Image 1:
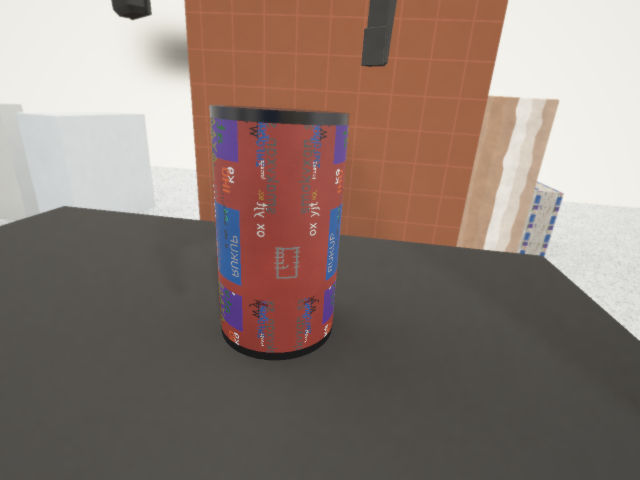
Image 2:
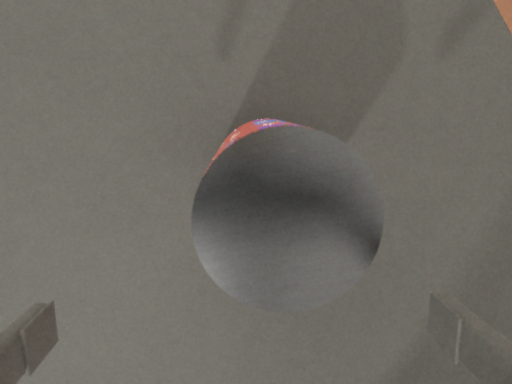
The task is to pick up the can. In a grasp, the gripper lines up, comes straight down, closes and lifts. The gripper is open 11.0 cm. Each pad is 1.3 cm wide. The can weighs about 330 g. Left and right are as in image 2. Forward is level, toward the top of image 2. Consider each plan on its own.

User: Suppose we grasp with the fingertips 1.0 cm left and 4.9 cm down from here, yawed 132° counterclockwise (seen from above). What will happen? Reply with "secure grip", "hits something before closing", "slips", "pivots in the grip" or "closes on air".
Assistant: slips

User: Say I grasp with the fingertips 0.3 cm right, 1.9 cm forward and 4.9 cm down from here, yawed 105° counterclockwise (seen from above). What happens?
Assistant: It's held firmly, and lifts cleanly.

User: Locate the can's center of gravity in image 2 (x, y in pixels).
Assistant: (274, 189)

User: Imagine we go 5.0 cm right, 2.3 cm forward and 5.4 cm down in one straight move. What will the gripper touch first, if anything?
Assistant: The can

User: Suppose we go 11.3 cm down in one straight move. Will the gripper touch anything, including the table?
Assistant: No.

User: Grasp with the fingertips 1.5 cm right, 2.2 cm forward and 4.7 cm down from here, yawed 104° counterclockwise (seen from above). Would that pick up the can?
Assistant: Yes

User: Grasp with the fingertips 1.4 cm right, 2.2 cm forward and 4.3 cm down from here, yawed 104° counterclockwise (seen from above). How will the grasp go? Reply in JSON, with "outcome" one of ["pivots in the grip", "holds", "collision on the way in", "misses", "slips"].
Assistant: {"outcome": "holds"}

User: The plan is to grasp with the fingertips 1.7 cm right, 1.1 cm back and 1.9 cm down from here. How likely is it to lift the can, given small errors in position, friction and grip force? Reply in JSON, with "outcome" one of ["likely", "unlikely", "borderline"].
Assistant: {"outcome": "unlikely"}

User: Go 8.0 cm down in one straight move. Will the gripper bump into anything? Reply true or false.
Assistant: false

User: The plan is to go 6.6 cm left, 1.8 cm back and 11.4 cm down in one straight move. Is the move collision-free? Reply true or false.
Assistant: false

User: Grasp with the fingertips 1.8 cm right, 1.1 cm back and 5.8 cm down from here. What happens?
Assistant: It slips out as the fingers close.

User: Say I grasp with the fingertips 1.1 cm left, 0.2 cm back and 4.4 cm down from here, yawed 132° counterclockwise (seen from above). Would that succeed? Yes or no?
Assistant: No

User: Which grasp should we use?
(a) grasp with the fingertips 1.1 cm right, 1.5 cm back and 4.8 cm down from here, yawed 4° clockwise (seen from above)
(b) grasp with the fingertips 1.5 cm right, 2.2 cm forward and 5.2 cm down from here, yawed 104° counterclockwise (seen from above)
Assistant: (b)
